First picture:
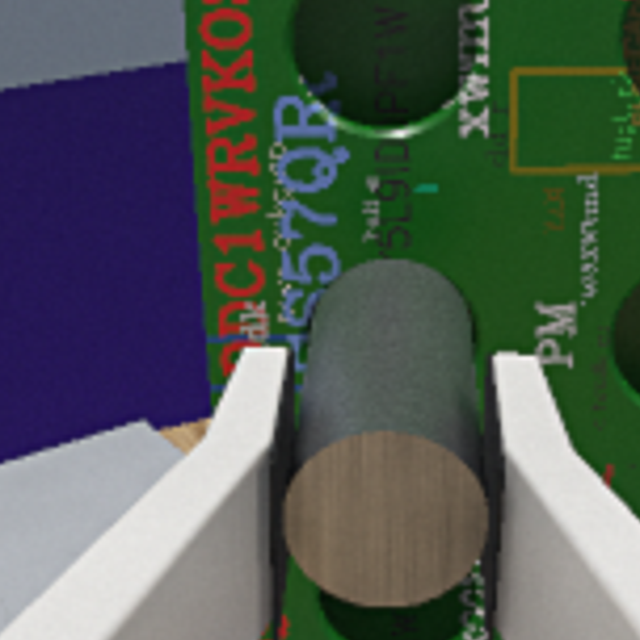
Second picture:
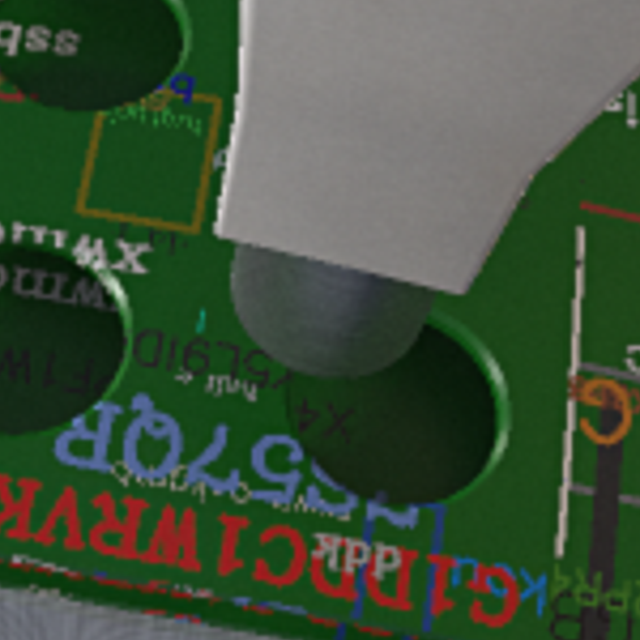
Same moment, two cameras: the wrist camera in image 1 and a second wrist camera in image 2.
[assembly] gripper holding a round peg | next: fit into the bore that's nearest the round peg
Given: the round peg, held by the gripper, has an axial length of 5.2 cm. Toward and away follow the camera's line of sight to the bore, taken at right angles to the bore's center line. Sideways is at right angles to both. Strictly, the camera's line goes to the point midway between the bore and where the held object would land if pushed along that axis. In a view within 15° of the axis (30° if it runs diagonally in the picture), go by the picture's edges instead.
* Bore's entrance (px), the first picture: (391, 346)
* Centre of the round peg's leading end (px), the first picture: (391, 333)
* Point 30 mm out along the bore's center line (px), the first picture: (388, 436)
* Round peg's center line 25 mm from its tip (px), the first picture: (388, 413)
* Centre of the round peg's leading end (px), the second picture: (330, 288)
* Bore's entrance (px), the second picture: (398, 401)
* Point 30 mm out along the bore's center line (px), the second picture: (455, 289)
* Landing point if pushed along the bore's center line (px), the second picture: (299, 377)
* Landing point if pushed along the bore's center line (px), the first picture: (393, 270)
